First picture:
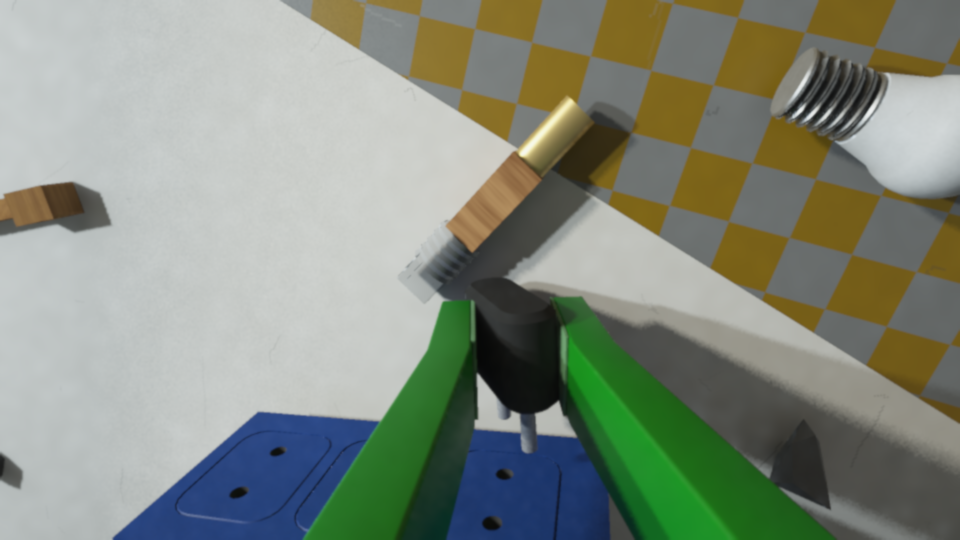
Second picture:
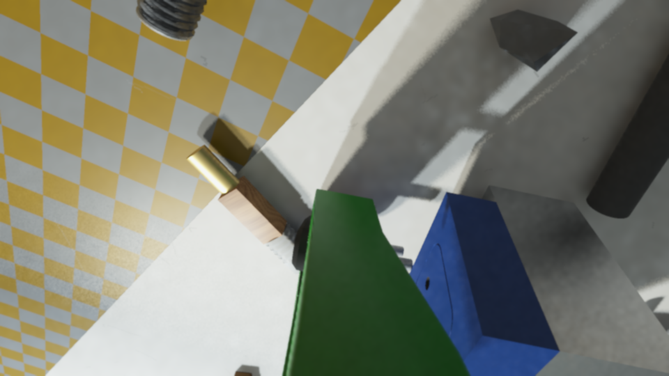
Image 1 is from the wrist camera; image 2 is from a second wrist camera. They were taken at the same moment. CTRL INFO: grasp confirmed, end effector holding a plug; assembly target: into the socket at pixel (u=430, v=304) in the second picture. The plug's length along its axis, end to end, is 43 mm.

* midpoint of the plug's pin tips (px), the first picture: (516, 432)
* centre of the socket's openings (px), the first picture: (498, 497)
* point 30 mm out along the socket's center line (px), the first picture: (494, 396)
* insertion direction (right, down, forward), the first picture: [0.04, 0.96, 0.27]
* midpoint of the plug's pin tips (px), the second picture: (407, 257)
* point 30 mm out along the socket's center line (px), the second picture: (347, 287)
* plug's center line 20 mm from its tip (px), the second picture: (356, 249)
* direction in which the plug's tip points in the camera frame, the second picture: [0.99, 0.17, -0.01]
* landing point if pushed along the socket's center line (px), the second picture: (427, 262)
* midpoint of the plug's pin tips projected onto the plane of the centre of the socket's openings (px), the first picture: (517, 456)
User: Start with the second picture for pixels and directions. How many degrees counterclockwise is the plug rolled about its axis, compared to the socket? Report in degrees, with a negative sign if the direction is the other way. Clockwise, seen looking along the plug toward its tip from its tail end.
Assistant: 31
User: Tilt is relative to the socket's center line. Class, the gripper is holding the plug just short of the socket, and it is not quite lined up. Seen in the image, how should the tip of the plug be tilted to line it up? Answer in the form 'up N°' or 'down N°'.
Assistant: down 2°
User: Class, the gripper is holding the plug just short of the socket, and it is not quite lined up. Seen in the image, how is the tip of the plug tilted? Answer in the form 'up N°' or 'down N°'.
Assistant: up 2°
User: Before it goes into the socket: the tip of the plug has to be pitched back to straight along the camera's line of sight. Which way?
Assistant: Away from the lens
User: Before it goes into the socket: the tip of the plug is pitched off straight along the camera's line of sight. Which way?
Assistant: Toward the lens
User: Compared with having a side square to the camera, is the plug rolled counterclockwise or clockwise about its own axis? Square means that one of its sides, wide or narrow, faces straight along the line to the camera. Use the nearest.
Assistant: clockwise
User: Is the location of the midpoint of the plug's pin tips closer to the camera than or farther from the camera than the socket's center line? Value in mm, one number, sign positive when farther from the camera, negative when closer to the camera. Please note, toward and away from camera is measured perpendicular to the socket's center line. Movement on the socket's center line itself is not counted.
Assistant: 11
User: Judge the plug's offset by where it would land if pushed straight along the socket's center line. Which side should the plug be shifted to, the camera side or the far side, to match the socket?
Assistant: The camera side, 11 mm.
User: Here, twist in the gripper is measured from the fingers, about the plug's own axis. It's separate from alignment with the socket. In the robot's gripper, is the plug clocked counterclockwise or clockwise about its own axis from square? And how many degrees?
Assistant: 18° counterclockwise
